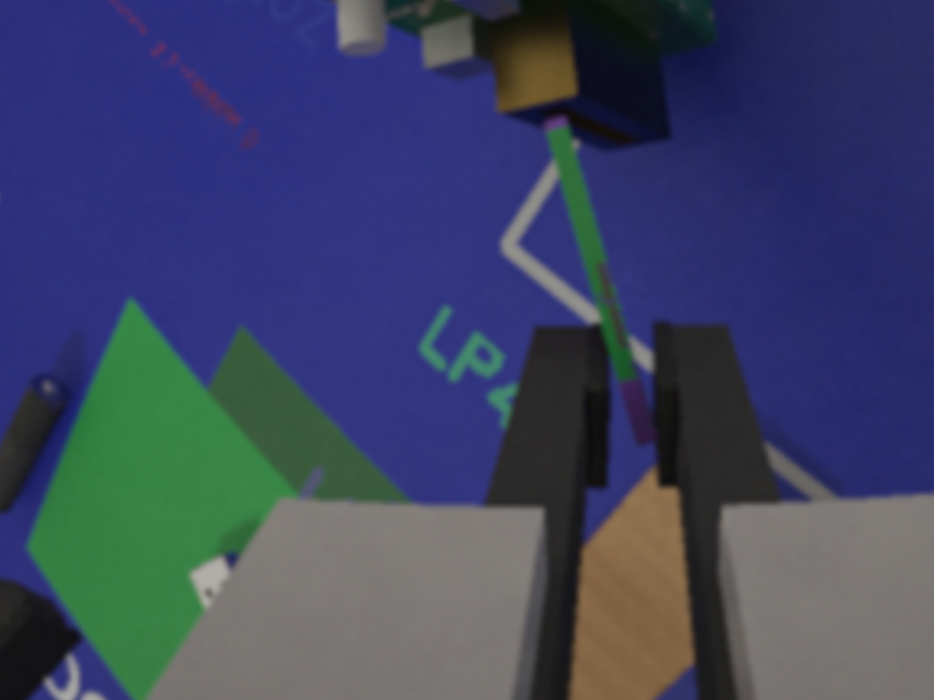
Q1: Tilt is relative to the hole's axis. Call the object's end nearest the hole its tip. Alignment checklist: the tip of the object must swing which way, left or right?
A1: right
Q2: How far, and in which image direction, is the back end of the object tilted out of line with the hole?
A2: 9° to the right
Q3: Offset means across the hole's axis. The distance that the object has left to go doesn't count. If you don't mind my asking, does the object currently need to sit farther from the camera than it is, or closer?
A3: farther
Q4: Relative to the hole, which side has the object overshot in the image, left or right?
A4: Left
